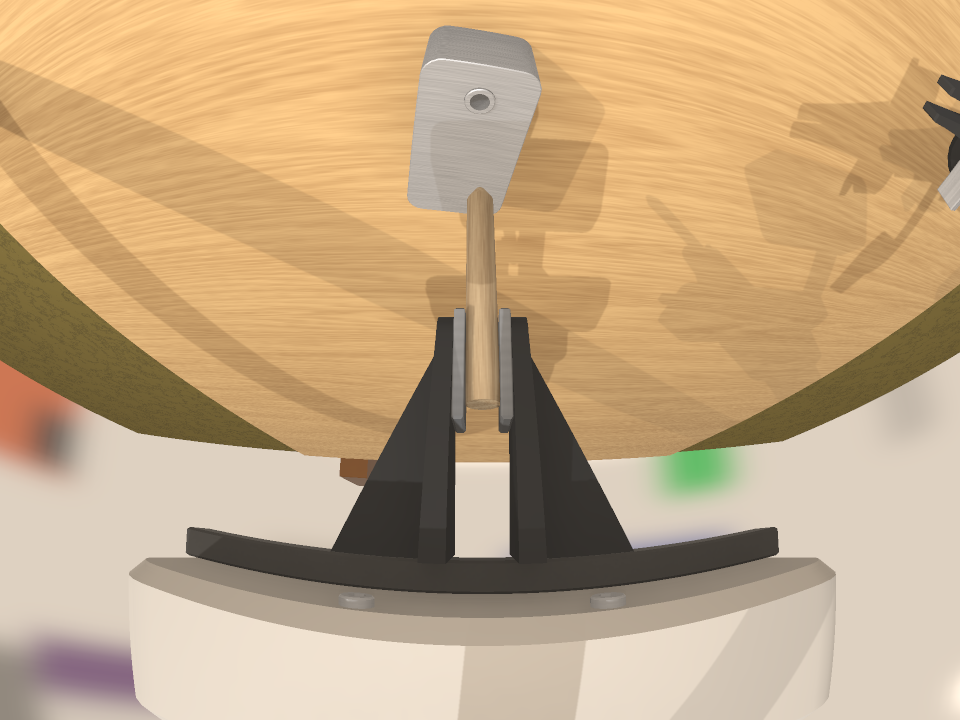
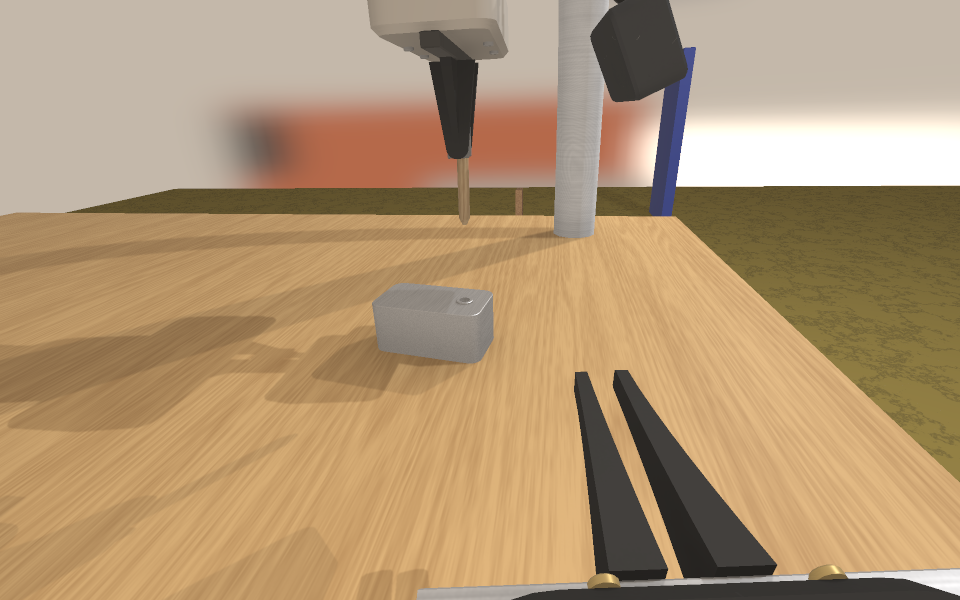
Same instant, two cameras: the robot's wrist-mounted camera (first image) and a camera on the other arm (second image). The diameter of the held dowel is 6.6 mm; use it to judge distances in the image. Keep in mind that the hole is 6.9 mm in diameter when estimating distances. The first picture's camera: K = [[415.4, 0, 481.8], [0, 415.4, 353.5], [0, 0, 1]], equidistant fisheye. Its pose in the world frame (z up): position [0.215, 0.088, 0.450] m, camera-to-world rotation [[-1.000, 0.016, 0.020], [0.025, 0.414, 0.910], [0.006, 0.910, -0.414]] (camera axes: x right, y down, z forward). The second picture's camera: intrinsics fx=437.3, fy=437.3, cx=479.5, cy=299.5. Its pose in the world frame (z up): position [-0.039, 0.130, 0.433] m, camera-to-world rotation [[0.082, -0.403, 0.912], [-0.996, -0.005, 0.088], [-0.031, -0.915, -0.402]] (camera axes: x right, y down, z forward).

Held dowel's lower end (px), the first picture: (479, 190)
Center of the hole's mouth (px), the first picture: (479, 102)
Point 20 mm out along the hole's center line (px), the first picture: (479, 134)
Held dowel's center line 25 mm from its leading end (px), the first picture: (481, 266)
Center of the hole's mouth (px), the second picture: (464, 299)
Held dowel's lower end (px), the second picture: (464, 224)
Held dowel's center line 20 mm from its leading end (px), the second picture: (463, 190)
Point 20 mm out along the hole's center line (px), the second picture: (463, 270)
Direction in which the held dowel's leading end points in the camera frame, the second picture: [0.02, 0.91, 0.41]
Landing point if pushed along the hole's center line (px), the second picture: (468, 299)
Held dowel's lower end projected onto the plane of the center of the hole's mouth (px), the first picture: (479, 96)

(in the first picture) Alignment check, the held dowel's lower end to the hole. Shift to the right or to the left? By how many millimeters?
0 mm

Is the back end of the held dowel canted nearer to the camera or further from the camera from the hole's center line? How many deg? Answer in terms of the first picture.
1 deg nearer

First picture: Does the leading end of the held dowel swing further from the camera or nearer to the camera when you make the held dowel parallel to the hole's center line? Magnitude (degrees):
1 deg nearer
